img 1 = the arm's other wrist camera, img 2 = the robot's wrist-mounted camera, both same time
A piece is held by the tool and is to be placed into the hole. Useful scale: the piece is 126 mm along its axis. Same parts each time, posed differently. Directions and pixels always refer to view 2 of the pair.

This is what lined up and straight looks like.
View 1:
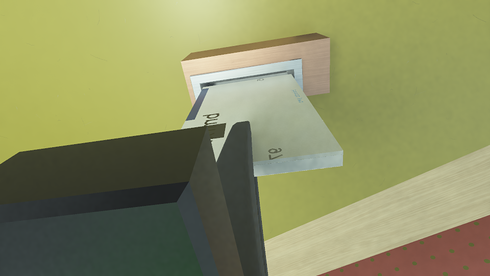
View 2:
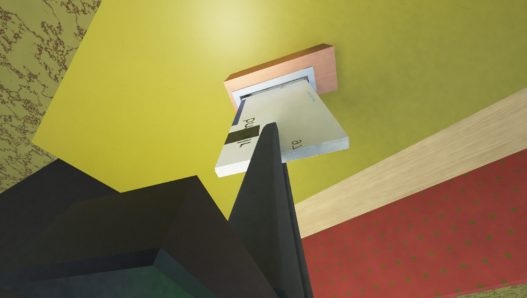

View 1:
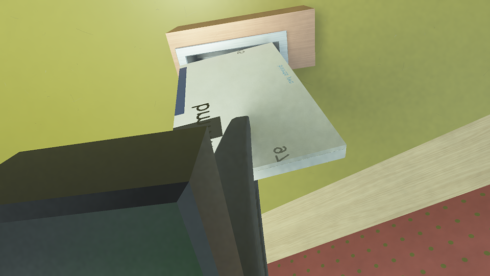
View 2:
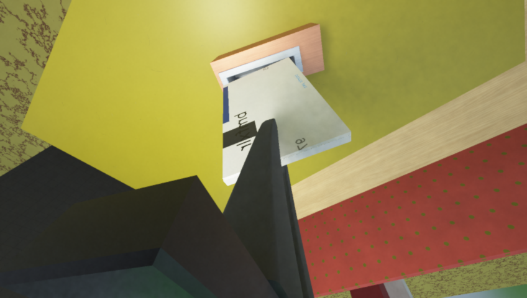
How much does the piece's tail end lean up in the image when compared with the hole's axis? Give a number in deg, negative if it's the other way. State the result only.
-6.4

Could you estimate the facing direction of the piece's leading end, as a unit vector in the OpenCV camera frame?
[-0.16, -0.67, 0.72]

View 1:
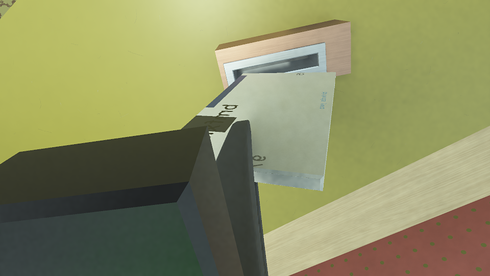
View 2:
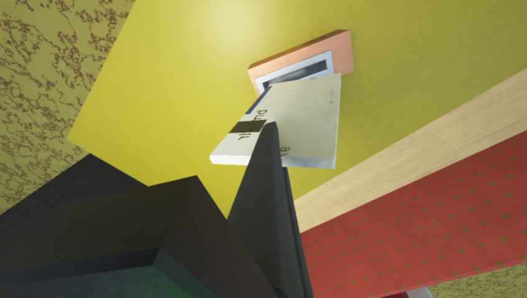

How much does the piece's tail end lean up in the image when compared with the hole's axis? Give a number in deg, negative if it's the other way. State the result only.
-6.9

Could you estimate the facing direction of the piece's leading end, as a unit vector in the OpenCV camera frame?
[0.33, -0.62, 0.72]

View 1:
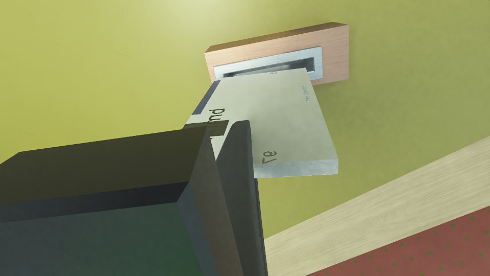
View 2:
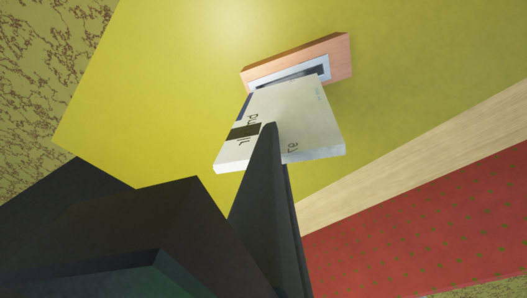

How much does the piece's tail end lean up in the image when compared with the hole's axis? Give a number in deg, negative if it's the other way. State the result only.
-4.2

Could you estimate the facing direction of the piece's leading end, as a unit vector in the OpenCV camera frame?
[0.12, -0.60, 0.79]

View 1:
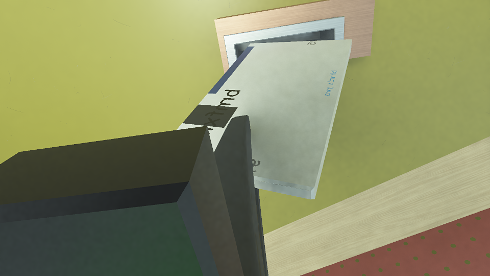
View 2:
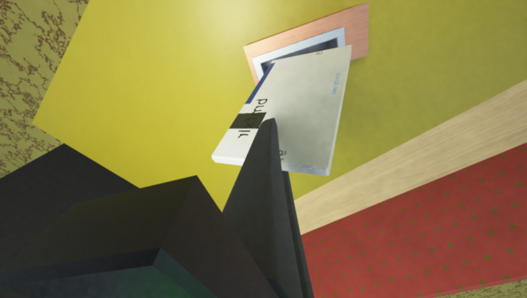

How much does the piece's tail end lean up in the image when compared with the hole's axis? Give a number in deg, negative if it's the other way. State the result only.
-20.1

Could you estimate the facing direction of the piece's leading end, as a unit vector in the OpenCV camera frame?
[0.35, -0.77, 0.54]

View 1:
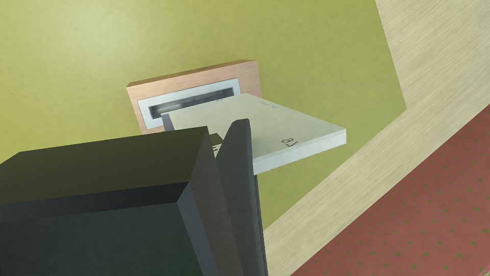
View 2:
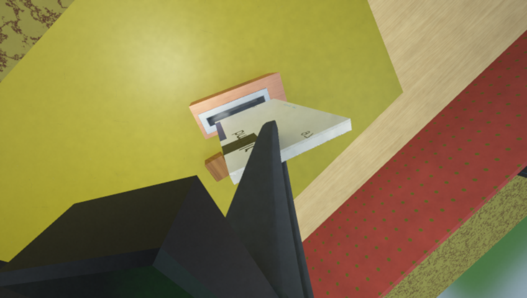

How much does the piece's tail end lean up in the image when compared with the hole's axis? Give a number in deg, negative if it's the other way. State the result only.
0.1

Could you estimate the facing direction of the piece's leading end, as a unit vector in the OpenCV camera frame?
[-0.30, -0.34, 0.89]
